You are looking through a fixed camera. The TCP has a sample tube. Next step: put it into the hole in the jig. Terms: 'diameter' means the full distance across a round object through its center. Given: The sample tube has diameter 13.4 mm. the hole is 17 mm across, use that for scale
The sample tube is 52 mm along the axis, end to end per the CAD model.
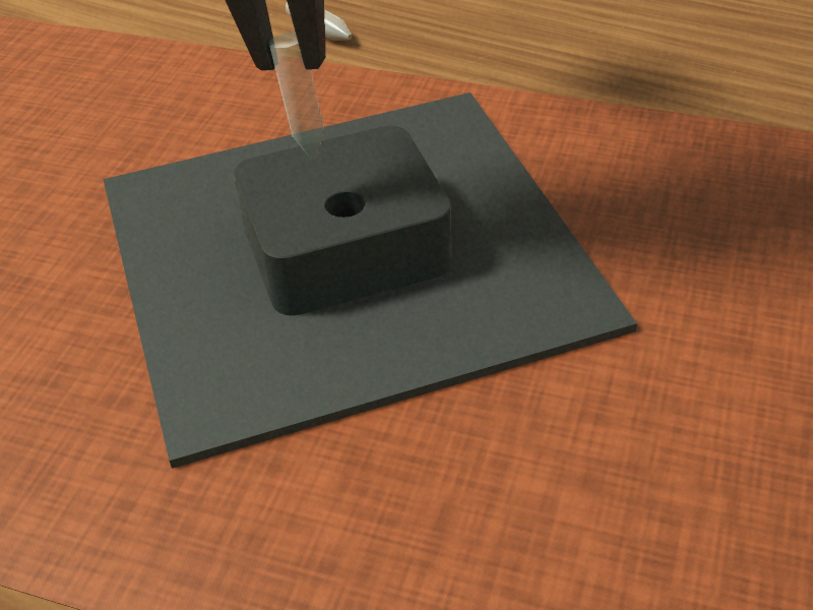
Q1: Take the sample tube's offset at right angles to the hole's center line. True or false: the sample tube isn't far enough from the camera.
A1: False
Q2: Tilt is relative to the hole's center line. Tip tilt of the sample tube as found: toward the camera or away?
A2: As found, the tip is tilted 6.4° toward the camera.
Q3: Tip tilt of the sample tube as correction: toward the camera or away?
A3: As correction, the tip should be tilted 6.4° away from the camera.
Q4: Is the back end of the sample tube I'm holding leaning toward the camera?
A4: No.
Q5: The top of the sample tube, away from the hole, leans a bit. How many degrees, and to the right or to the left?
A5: 5.4° to the left
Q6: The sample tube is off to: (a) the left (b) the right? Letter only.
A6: a
